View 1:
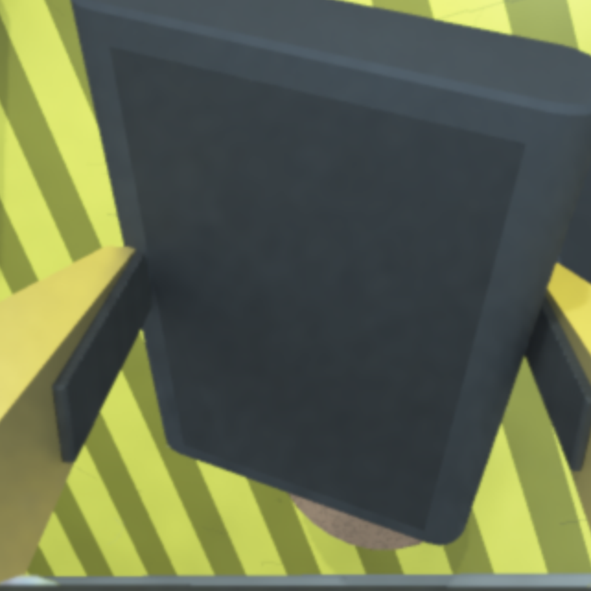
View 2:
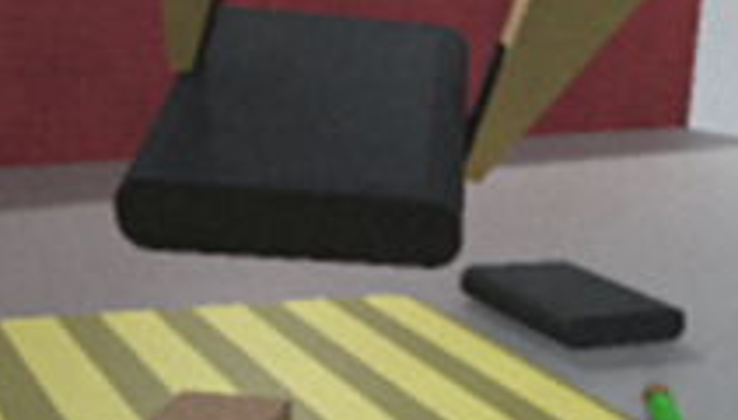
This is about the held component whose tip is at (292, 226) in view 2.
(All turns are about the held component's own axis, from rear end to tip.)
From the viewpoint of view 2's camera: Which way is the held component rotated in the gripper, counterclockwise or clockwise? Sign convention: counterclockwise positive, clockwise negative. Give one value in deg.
18
